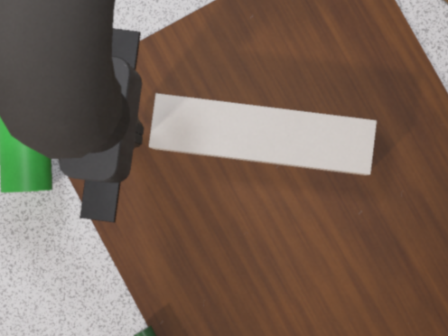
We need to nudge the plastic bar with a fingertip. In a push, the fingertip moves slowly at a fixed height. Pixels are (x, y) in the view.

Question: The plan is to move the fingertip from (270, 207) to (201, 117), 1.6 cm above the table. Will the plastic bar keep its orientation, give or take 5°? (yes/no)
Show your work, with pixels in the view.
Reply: In the view, it goes mostly up.
The center of mass is at (262, 135).
The push's line passes left of the center of mass.
Pushing up, left of the center of mass, turns it clockwise.
Answer: no
